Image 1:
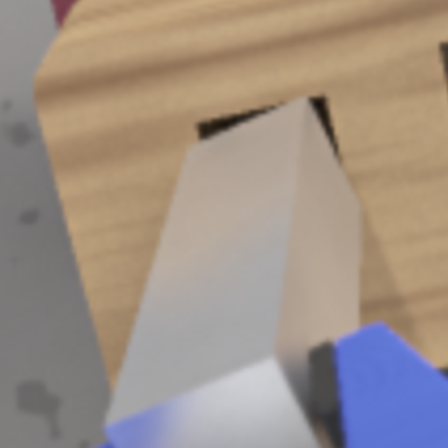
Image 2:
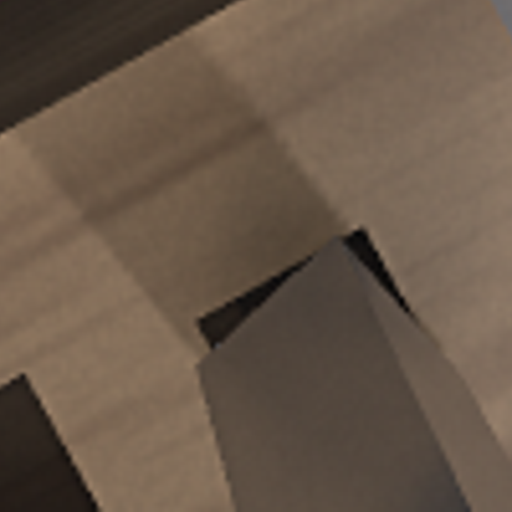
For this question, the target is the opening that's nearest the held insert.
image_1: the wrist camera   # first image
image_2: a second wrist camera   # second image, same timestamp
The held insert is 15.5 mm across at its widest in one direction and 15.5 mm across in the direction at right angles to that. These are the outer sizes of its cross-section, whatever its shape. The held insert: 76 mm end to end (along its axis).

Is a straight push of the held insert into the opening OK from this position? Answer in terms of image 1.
No. Twist the held insert 13° clockwise, as seen from its rear end. Then push it straight in.
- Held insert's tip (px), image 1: (275, 177)
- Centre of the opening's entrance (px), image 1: (275, 171)
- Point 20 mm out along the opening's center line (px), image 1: (272, 222)
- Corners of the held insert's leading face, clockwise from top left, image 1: (188, 147), (306, 94), (361, 208), (244, 258)
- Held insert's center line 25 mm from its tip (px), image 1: (263, 251)
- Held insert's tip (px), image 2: (329, 372)
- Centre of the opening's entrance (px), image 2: (325, 358)
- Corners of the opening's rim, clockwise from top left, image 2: (194, 321), (363, 226), (457, 395), (288, 490)
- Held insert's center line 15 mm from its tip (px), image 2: (365, 459)
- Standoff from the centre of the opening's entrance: 2.5 mm
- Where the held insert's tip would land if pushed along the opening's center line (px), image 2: (325, 357)
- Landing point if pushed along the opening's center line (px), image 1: (275, 171)
